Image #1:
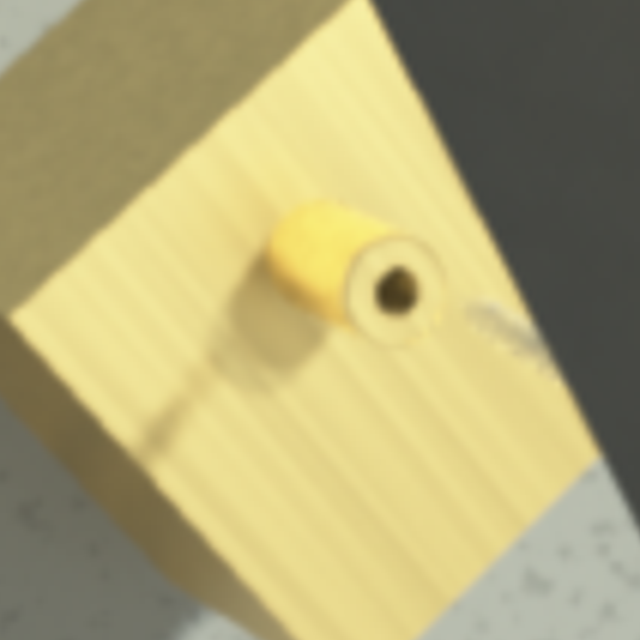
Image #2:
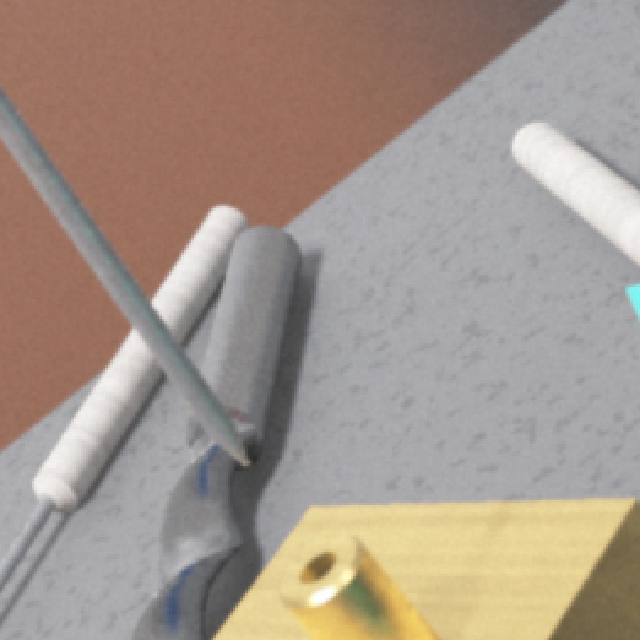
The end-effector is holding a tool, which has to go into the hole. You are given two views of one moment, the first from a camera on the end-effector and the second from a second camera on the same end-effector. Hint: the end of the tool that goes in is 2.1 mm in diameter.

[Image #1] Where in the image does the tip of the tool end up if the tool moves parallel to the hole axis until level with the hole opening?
(383, 265)

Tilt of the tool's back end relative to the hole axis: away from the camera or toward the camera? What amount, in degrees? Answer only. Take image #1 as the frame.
2° toward

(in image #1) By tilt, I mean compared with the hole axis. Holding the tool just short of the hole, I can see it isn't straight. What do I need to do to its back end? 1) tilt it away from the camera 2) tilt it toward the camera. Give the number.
1

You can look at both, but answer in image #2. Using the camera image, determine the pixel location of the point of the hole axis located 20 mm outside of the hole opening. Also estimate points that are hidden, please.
(148, 358)

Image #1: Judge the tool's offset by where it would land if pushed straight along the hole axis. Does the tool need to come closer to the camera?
No.

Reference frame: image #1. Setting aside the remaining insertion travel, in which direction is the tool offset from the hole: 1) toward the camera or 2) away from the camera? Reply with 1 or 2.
1

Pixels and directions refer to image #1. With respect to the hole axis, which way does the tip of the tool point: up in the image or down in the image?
up

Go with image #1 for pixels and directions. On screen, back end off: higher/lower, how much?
Lower, 4°

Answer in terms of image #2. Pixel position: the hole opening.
(318, 567)

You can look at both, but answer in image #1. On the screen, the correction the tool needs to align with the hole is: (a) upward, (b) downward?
(b) downward

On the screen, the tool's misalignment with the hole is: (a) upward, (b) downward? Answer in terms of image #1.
(a) upward

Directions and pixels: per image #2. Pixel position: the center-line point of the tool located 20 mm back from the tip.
(88, 237)

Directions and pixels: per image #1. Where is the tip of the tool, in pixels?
(460, 300)

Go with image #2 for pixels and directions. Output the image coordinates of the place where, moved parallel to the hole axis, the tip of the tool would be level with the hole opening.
(333, 571)

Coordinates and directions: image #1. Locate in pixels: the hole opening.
(397, 292)

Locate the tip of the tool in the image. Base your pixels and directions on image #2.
(247, 465)

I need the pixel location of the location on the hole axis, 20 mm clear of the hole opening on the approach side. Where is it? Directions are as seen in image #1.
(555, 365)

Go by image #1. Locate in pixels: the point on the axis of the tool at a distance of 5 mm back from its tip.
(496, 323)

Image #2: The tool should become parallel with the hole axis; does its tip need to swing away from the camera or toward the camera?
away

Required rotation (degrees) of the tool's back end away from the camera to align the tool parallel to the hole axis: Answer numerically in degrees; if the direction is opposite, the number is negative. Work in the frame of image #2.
-2

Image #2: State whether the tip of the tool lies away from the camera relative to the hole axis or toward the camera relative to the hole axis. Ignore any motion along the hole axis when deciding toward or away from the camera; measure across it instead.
toward

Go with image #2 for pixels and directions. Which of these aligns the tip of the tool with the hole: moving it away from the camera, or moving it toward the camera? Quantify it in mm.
2 mm away
